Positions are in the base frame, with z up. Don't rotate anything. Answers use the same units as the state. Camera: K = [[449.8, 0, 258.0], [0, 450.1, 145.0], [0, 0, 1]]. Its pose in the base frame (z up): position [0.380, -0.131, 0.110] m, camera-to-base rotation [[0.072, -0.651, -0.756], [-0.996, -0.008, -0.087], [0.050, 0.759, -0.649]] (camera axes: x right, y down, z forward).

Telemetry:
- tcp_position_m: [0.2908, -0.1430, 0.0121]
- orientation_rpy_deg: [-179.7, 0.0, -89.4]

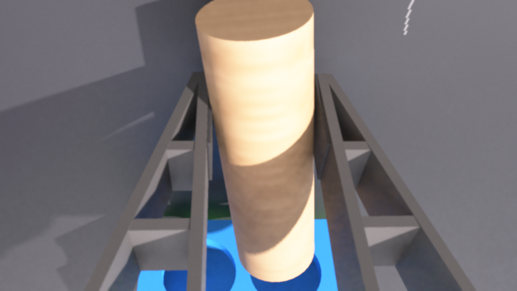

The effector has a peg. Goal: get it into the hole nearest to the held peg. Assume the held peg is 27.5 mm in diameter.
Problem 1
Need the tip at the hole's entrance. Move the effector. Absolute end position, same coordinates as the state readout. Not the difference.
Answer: [0.2765, -0.1481, 0.0139]
